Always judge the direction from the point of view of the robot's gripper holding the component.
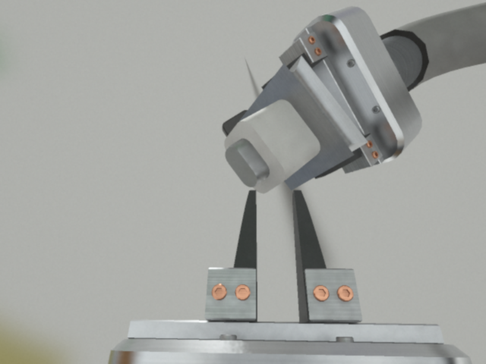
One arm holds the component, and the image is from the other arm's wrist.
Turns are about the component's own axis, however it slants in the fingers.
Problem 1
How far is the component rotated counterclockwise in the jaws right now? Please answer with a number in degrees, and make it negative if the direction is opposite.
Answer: -9
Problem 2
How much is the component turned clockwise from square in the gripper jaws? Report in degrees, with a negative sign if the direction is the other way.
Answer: +9
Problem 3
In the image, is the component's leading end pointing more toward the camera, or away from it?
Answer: Toward
